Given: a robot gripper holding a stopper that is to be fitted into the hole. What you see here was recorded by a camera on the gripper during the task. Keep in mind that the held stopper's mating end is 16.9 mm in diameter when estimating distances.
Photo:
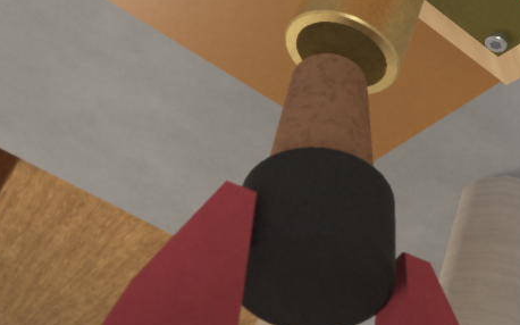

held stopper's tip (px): [328, 86]
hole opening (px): [341, 56]
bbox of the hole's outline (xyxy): [296, 21, 386, 87]
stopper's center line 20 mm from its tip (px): [322, 159]
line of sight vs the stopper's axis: 36.4 deg
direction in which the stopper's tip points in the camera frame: [0.00, -0.72, 0.70]
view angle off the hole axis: 52.4 deg
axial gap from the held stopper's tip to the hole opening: 6.6 mm
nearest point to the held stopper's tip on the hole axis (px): [330, 83]
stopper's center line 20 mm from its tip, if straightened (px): [292, 176]
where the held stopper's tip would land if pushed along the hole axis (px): [339, 58]
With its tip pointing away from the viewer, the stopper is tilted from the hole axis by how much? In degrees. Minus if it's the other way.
19.4
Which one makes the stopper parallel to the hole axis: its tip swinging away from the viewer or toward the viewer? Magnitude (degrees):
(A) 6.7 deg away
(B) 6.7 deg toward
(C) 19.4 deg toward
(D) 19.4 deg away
C
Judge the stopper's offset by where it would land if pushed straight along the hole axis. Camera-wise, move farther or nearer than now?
Nearer
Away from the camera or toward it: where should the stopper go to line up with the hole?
Toward it
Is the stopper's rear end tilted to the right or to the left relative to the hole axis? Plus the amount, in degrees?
9.7 deg right
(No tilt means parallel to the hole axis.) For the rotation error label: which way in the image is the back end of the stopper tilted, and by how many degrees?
Right, 9.7°
